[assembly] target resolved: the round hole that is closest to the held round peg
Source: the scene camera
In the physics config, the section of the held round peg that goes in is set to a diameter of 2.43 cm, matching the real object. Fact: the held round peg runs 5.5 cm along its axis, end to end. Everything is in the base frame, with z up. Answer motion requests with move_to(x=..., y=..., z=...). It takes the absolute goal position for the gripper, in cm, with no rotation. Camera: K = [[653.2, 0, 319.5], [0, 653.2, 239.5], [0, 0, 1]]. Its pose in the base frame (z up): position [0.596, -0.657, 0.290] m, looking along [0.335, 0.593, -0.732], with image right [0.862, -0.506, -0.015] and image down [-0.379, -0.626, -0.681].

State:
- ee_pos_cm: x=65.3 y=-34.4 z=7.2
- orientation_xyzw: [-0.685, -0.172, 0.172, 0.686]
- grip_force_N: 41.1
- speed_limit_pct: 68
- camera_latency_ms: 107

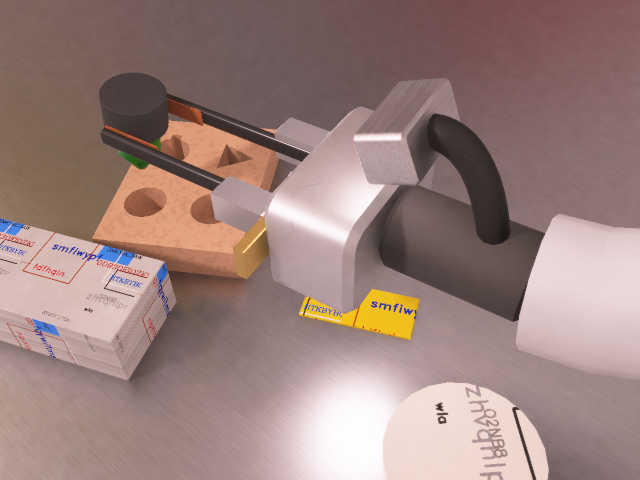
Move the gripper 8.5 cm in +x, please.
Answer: move_to(x=73.8, y=-34.4, z=7.2)
